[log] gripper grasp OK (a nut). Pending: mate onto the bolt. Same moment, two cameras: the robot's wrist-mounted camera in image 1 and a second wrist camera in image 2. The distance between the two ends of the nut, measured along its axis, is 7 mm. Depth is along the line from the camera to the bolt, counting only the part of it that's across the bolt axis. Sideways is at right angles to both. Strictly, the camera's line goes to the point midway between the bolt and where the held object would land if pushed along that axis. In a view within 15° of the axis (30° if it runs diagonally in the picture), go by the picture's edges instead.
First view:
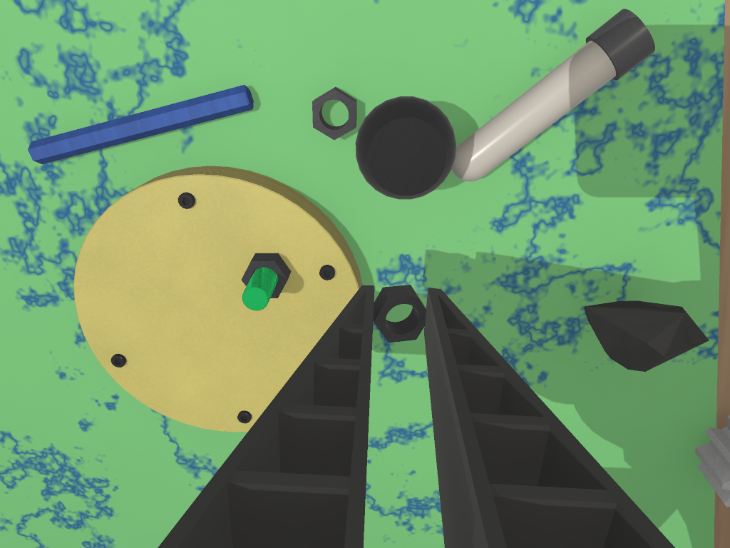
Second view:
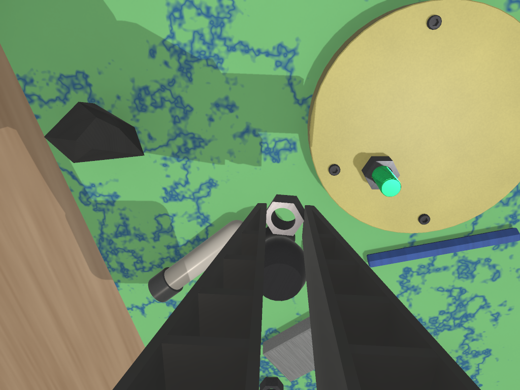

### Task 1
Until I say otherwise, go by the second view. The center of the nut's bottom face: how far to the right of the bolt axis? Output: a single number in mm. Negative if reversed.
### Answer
-39

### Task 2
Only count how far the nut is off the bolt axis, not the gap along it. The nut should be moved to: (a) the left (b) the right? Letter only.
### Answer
b

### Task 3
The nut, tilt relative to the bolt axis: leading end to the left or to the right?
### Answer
Right

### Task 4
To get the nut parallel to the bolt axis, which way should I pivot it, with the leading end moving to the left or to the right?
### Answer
Left
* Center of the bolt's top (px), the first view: [254, 299]
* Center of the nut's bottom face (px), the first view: [396, 307]
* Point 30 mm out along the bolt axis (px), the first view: [227, 355]
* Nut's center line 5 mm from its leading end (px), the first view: [400, 316]
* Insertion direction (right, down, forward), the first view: [0.04, -0.41, 0.91]
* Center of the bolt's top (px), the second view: [391, 188]
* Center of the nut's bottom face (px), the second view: [286, 210]
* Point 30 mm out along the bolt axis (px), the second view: [417, 224]
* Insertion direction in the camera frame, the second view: [0.04, -0.41, 0.91]
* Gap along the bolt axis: 12 mm
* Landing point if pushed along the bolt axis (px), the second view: [285, 197]
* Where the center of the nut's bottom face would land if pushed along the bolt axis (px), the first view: [395, 287]

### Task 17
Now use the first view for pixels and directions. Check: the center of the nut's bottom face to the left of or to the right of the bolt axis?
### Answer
Right

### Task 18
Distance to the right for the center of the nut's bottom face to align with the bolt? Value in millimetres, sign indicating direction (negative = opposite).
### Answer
-39

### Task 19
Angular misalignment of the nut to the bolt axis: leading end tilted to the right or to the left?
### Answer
Left
